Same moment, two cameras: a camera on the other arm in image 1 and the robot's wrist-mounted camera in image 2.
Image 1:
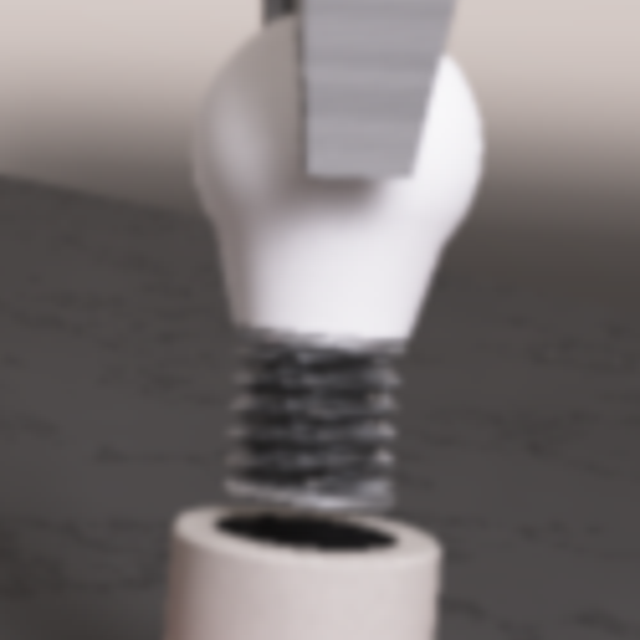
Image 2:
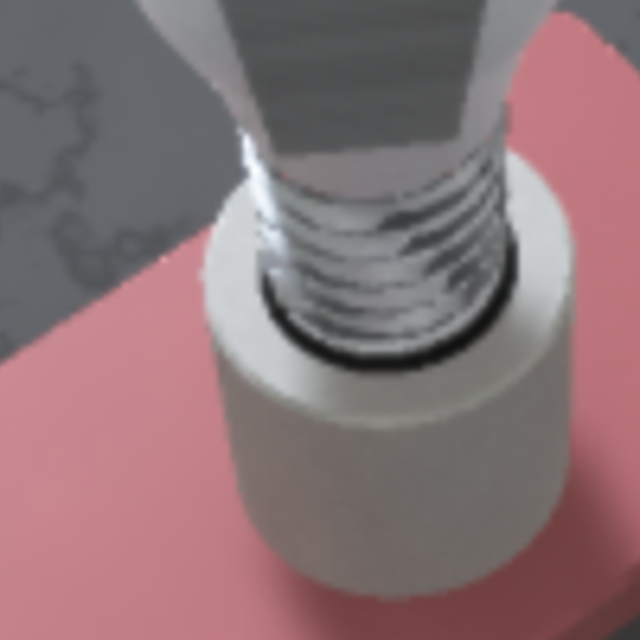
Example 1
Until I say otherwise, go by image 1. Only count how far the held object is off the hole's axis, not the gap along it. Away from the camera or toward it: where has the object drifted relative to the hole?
Away from it
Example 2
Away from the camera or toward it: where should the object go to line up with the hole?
Toward it
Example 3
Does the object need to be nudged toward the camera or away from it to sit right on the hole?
Toward it
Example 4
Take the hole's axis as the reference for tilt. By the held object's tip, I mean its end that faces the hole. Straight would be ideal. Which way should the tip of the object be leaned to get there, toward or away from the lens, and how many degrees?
Away from the lens, 4°
